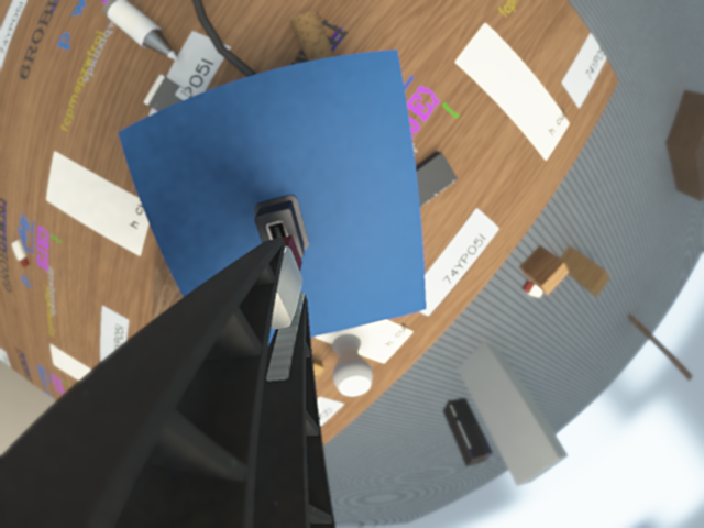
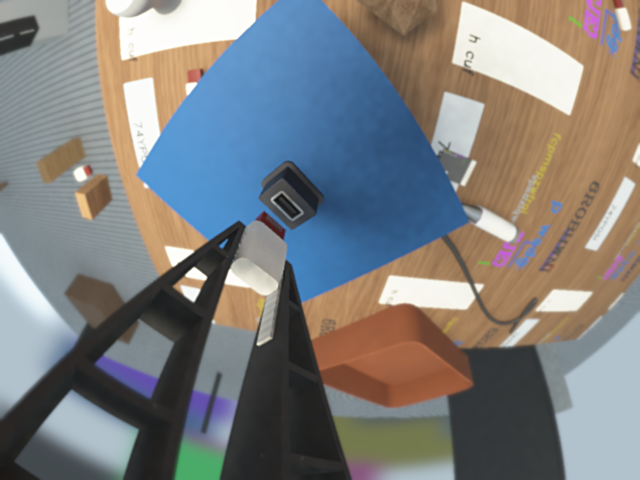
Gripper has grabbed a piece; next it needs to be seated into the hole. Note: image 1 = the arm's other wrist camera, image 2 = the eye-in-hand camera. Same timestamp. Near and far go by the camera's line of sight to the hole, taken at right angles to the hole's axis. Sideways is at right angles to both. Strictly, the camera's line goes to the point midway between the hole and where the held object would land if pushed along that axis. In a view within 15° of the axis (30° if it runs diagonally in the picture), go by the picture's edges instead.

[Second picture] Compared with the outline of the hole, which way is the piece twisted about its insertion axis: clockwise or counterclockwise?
It's twisted counterclockwise.

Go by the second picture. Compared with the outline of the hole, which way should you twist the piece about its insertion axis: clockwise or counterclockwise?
Twist it clockwise.

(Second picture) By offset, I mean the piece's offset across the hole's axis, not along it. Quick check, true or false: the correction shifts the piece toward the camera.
True

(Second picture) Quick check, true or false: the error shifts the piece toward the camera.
False

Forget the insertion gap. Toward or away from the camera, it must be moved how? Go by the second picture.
Toward the camera

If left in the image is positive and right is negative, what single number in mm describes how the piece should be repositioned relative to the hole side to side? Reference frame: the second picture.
-3.5 mm

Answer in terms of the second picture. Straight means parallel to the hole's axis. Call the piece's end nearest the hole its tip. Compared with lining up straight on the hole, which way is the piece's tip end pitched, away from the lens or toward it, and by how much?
Away from the lens, 9.0°

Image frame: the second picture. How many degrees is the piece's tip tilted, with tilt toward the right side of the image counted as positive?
-1.8°

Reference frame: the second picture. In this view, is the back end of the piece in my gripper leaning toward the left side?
No
